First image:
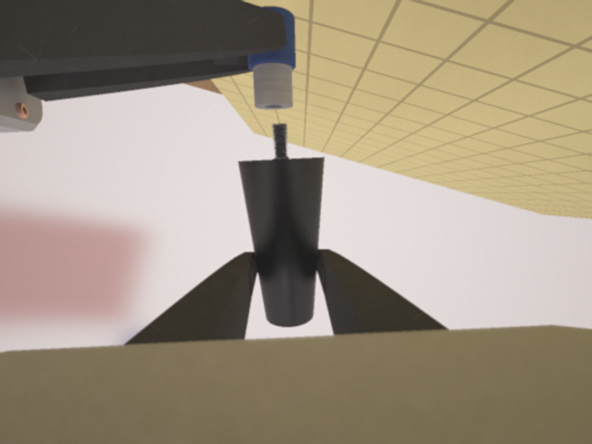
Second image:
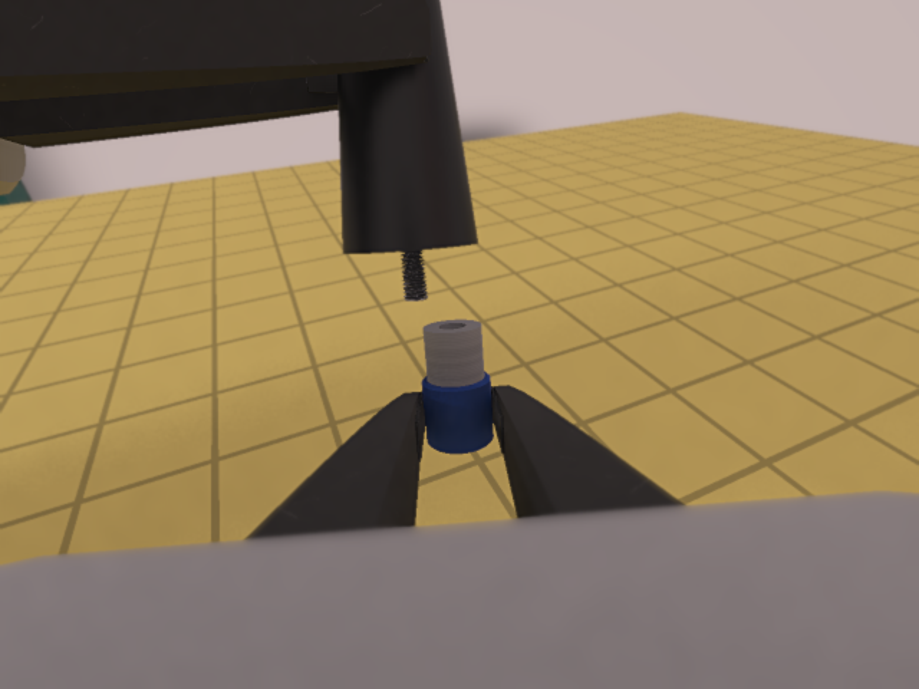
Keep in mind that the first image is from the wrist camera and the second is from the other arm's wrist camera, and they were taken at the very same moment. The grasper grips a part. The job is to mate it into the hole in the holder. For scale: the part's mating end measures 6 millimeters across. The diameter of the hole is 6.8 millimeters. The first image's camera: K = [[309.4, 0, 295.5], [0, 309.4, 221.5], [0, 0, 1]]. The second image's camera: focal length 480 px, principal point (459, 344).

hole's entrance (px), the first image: (273, 106)
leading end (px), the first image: (279, 124)
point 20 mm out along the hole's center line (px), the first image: (276, 161)
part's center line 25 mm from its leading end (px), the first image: (283, 194)
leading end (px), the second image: (416, 299)
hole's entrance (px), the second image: (452, 326)
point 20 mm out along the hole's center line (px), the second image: (445, 242)
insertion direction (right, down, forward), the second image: [0.07, 0.96, 0.26]
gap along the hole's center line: 7.2 mm
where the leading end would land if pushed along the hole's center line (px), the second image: (418, 328)
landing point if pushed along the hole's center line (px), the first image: (278, 102)
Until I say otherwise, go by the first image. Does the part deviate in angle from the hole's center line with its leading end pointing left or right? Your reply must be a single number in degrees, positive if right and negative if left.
-1.0
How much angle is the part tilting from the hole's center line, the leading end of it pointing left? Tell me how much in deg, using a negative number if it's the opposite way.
1.0
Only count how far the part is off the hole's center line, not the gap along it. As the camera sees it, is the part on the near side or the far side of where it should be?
the near side
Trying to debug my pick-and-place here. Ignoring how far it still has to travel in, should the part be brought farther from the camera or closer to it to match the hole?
Farther
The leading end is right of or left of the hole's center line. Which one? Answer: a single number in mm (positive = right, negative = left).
1.8
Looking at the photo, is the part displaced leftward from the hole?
No
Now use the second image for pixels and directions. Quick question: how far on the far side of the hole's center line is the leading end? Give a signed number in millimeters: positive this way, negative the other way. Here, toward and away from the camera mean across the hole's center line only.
-0.1
